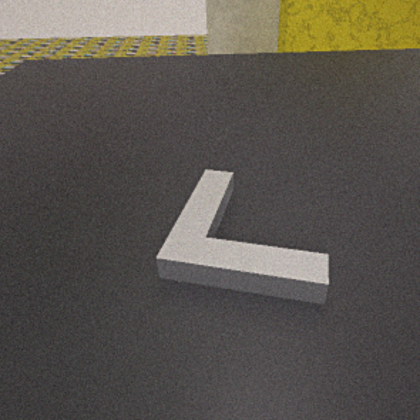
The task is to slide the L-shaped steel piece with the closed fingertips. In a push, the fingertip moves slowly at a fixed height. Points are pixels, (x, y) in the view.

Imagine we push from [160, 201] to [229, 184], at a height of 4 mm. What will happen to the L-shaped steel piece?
It slides, and turns clockwise by about 15° (seen from above).
